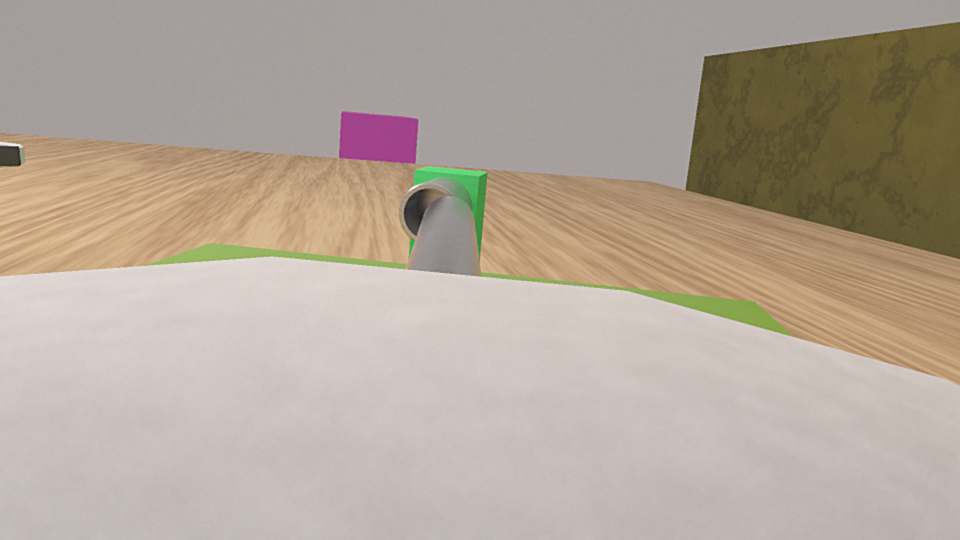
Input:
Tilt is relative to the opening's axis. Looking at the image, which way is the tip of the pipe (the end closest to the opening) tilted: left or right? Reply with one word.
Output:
left
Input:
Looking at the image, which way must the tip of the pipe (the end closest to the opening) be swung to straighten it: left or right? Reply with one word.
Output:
right
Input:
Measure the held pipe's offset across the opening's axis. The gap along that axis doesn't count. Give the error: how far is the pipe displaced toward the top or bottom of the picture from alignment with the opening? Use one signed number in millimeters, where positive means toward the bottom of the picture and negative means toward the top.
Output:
+1.7 mm
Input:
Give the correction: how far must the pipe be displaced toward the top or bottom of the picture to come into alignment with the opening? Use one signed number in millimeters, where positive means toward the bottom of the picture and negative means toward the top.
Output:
-1.7 mm
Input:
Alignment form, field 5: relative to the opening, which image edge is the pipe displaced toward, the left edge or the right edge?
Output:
Right edge
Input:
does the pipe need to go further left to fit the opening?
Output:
yes
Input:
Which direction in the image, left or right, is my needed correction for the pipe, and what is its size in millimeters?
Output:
Left, 6.5 mm
